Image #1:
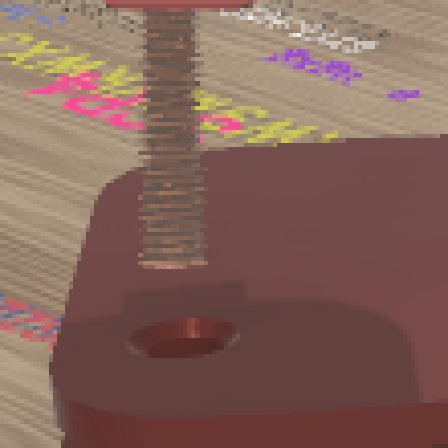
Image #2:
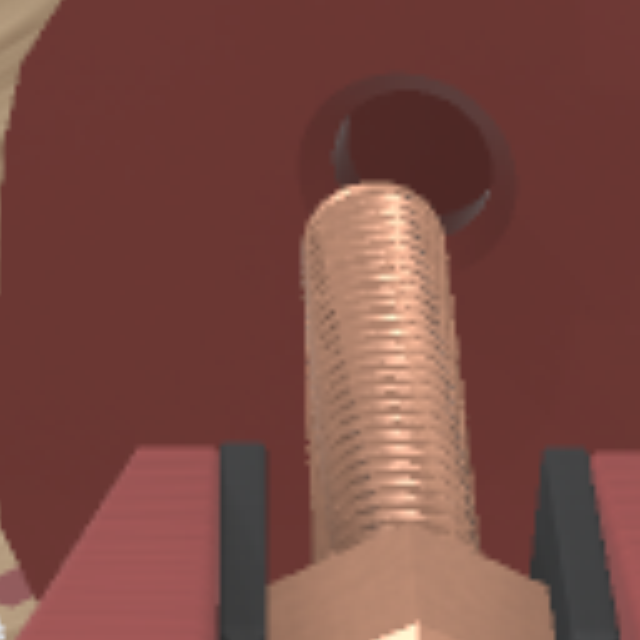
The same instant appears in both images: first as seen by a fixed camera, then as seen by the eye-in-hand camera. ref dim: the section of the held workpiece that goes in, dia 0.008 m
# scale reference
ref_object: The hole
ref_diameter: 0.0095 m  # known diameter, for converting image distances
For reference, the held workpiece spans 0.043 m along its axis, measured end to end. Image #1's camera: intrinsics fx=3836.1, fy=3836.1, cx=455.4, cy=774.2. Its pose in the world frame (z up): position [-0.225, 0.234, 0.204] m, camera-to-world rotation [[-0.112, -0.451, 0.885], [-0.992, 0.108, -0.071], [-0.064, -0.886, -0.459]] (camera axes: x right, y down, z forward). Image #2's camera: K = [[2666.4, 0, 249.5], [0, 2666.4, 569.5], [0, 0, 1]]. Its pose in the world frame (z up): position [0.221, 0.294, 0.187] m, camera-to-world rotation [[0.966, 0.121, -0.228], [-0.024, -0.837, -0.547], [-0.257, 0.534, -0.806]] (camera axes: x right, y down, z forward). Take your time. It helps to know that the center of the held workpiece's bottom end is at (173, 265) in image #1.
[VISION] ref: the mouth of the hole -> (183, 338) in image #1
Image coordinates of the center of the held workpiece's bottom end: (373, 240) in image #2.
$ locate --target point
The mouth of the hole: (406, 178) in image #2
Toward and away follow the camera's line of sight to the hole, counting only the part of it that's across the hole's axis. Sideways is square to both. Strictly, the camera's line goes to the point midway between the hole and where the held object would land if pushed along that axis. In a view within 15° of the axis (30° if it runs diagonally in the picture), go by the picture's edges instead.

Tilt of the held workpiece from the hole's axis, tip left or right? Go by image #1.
Left
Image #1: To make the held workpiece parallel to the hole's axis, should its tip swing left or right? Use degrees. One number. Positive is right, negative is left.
5
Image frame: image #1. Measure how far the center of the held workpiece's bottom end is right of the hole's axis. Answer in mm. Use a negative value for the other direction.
-0.3
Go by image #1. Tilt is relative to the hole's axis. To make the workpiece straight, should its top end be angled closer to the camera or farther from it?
It should be angled closer to the camera.
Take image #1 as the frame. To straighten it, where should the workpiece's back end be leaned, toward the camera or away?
It should be leaned toward the camera.
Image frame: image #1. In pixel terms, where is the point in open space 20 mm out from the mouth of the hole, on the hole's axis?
(166, 171)
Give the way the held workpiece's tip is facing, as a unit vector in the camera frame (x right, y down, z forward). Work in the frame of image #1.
[0.00, 0.98, 0.21]
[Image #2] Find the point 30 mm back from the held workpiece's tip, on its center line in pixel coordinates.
(398, 576)
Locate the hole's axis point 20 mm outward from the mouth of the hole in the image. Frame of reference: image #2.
(325, 338)
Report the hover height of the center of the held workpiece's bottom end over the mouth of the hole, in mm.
8.9 mm
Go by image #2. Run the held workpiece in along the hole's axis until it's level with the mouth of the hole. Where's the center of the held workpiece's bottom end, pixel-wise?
(406, 174)
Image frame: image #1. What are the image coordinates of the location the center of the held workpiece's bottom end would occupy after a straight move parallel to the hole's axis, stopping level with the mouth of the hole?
(181, 338)
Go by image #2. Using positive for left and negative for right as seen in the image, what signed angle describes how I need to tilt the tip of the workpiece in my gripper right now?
-16°
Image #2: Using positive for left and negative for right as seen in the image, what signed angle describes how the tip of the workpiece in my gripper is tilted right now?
16°
